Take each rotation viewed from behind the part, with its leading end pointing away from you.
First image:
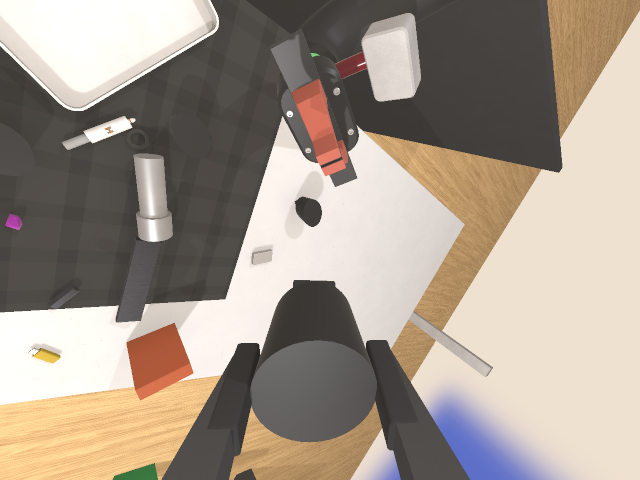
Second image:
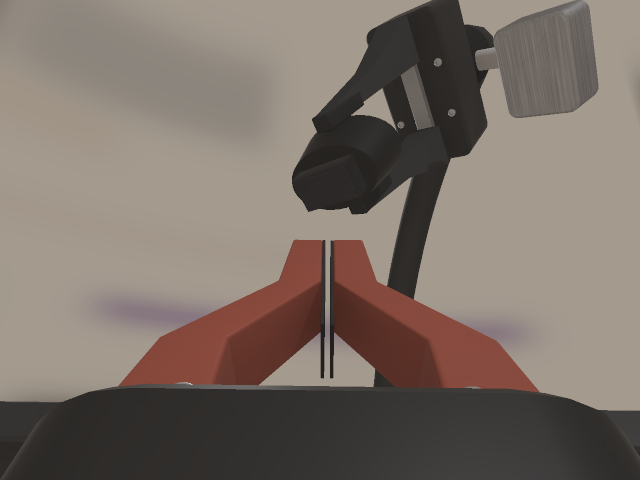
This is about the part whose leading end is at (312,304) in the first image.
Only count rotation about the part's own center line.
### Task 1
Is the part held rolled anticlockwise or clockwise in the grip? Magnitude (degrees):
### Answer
clockwise, 3.4°
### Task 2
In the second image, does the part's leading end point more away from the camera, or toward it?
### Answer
toward
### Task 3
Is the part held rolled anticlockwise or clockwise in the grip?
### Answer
clockwise
